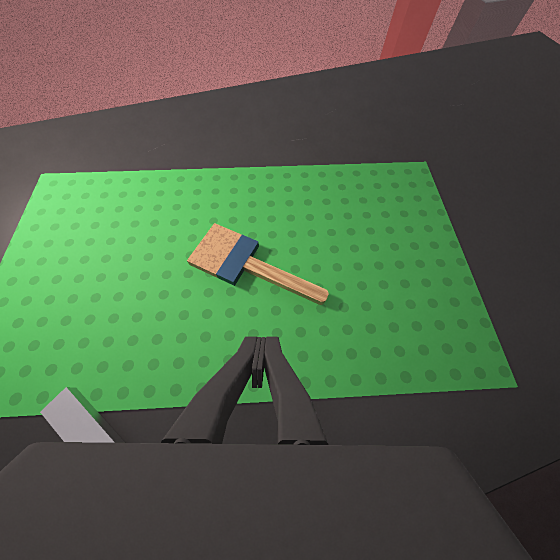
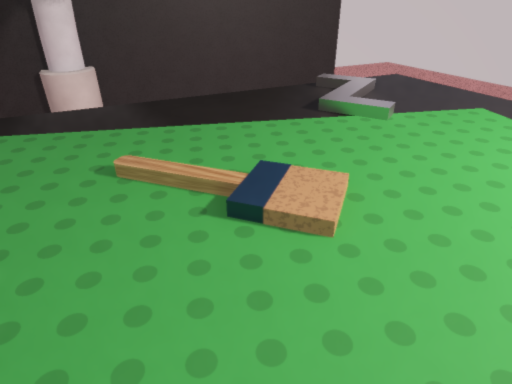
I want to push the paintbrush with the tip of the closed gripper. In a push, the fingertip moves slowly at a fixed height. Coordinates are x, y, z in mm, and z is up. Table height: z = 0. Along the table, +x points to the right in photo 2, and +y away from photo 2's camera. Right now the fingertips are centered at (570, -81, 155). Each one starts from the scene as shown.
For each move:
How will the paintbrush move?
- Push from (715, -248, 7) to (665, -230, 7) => It slides along with almost no turn.
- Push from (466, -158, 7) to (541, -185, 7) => It slides along with almost no turn.
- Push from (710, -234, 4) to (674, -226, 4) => It slides along with almost no turn.
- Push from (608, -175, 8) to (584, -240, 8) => It slides, and turns counterclockwise by about 35° (seen from above).
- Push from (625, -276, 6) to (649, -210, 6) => It slides, and turns counterclockwise by about 30° (seen from above).
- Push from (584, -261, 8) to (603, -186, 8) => It slides, and turns clockwise by about 30° (seen from above).
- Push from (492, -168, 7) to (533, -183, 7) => It slides along with almost no turn.
